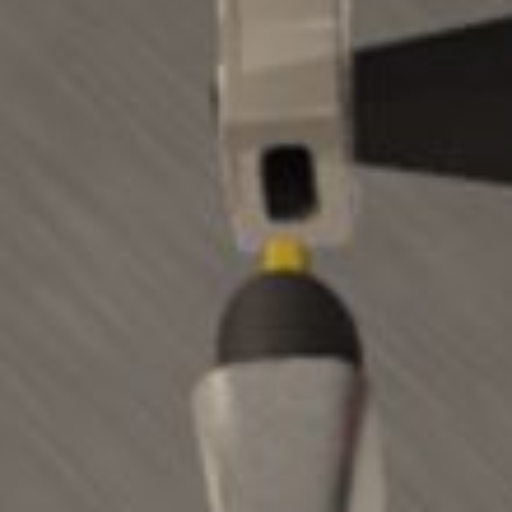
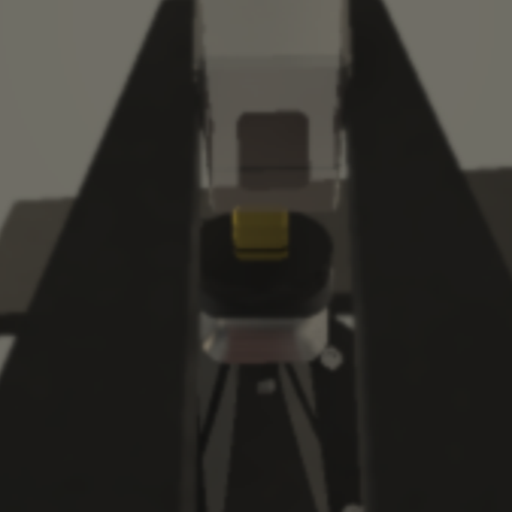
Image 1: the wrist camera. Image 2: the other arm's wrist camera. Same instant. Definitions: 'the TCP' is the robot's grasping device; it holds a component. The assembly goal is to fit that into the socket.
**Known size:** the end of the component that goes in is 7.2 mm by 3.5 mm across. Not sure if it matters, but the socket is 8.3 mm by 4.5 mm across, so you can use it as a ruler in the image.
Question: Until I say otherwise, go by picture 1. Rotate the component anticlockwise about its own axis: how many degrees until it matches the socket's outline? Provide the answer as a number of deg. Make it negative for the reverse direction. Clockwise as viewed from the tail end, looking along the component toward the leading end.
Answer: 0
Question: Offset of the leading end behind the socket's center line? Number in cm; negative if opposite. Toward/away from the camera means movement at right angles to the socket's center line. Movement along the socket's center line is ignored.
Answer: -0.2
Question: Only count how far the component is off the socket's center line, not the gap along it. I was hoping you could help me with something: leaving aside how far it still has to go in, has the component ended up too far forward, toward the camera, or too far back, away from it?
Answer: forward
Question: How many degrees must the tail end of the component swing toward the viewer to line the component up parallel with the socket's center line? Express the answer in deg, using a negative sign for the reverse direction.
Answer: 0
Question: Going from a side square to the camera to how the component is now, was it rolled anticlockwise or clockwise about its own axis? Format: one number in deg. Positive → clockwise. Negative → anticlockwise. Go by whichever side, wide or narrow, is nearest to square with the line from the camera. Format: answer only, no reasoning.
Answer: -6
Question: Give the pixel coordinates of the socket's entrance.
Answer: (289, 184)
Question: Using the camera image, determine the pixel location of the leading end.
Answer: (290, 267)
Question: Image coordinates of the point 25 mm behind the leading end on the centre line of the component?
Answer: (291, 485)
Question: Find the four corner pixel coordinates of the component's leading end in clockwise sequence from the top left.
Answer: (269, 241), (304, 238), (311, 293), (277, 296)
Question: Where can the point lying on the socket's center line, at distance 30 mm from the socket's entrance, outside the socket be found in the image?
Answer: (290, 426)
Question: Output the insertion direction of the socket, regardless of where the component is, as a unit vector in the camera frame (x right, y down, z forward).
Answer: [0.00, -0.81, 0.59]
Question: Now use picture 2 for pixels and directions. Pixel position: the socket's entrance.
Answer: (273, 170)
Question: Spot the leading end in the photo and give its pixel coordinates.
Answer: (260, 214)
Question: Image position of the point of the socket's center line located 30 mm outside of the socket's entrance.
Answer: (274, 259)
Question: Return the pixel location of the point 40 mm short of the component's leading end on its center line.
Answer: (264, 313)
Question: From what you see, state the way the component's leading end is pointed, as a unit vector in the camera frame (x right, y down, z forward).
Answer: [0.00, -0.52, -0.85]
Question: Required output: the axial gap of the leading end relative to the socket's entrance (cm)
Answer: 1.3 cm
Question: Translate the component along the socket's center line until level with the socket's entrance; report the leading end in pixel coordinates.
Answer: (258, 172)
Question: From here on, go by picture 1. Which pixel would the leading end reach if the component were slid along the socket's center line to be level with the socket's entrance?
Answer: (290, 168)
